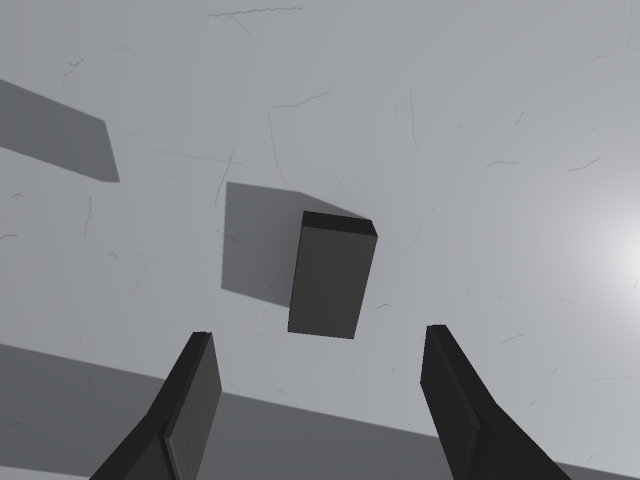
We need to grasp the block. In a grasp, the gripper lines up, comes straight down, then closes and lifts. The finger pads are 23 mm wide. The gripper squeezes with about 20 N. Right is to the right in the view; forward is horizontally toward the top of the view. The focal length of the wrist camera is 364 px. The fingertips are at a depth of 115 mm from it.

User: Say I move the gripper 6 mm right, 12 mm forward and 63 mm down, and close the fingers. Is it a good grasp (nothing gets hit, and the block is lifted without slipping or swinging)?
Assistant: Yes

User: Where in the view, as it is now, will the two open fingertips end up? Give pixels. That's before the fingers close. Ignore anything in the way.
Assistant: (260, 243) and (401, 239)

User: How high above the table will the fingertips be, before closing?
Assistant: 6 mm
